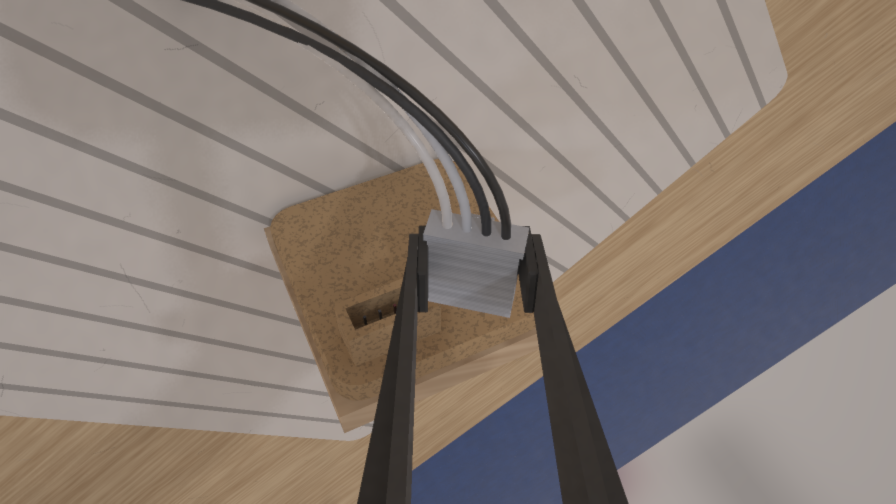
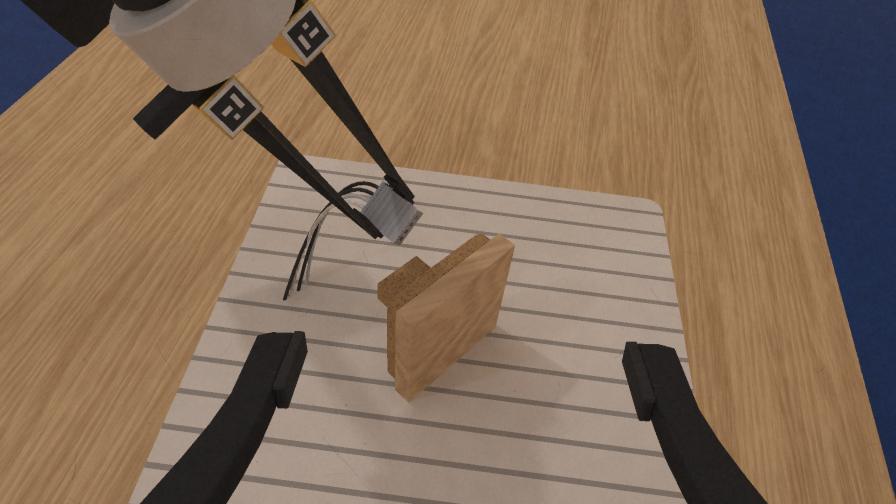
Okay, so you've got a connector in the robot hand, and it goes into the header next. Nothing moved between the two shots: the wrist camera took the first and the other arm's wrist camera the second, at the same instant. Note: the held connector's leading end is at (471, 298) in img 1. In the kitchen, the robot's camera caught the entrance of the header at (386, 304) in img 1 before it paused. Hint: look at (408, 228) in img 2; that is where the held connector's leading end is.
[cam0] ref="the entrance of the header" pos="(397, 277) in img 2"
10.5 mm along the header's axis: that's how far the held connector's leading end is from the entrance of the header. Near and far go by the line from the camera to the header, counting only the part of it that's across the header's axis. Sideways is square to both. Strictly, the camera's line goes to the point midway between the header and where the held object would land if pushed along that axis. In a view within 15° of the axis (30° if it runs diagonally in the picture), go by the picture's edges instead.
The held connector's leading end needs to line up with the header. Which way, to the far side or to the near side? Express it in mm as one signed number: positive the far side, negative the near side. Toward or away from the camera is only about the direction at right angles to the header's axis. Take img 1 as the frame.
+6

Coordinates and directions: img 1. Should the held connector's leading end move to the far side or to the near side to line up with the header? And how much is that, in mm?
6 mm to the far side

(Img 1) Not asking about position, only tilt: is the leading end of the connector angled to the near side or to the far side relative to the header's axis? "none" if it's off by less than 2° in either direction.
none

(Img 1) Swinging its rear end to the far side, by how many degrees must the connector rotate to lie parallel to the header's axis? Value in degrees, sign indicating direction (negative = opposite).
0

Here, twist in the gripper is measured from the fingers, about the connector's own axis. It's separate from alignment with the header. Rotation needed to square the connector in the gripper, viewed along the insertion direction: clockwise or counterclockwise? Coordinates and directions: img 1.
Counterclockwise

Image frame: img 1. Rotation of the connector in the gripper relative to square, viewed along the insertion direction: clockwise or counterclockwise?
Clockwise

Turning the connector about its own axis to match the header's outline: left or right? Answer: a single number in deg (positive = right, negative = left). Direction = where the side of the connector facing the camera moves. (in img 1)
+39
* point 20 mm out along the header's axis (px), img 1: (381, 257)
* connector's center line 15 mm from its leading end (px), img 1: (474, 261)
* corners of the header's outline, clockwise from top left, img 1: (345, 308), (417, 280), (428, 301), (354, 329)
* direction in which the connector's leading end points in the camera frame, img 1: [-0.02, 0.61, 0.79]
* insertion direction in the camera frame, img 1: [-0.01, 0.61, 0.79]
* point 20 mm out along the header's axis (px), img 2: (369, 253)
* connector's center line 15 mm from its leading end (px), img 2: (388, 211)
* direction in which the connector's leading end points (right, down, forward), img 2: [0.71, 0.57, -0.42]
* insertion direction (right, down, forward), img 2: [0.71, 0.57, -0.41]
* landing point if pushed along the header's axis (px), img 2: (423, 240)
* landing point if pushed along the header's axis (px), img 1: (470, 321)

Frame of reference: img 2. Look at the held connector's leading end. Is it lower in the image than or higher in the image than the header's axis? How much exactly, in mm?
22 mm higher

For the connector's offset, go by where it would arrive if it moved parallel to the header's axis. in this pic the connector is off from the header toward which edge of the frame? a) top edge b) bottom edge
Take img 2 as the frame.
a
